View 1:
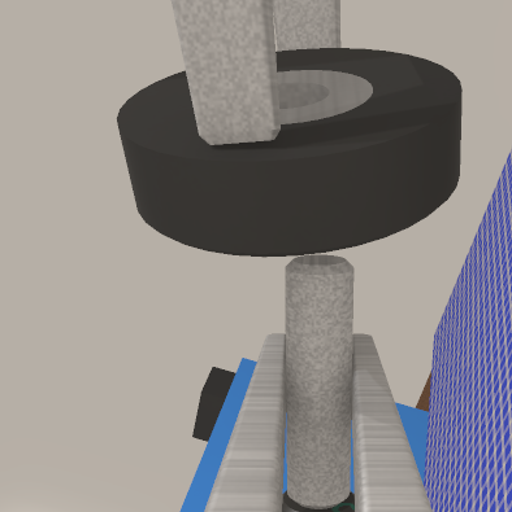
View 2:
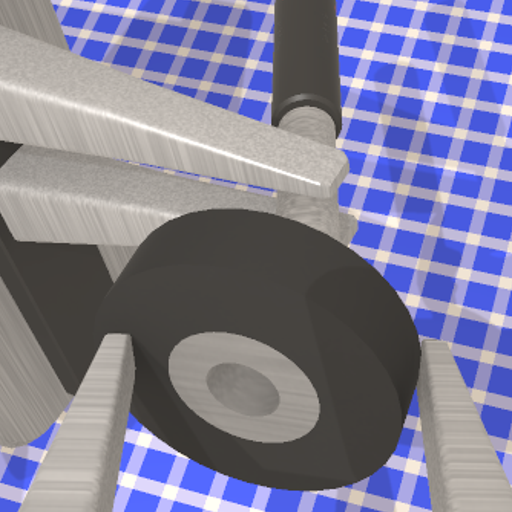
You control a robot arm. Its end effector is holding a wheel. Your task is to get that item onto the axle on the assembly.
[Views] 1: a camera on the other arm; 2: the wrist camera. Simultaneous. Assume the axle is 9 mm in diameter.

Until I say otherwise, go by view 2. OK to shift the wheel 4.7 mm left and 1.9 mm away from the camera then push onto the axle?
Not yet. That move goes the wrong way. Tilt the wheel's tail end 18.0° right, pivoting on its leading end. Shift the wheel 4.7 mm right and 1.9 mm away from the camera. Then slide it straight on.
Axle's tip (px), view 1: (319, 259)
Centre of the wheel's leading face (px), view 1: (297, 182)
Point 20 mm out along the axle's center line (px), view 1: (320, 99)
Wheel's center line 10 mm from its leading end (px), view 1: (289, 100)
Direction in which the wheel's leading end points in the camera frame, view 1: [0.08, 0.81, 0.58]
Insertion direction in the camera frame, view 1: [0.00, 0.95, 0.31]
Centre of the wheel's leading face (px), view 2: (271, 329)
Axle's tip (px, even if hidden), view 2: (308, 282)
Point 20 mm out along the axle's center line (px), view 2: (309, 399)
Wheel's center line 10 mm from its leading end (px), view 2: (244, 386)
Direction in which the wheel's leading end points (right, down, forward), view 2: [0.31, -0.71, 0.63]
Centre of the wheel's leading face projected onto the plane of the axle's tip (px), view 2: (273, 271)
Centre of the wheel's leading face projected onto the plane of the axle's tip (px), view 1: (297, 266)
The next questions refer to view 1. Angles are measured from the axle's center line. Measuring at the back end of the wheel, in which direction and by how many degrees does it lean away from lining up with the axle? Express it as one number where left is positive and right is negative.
+4.9°
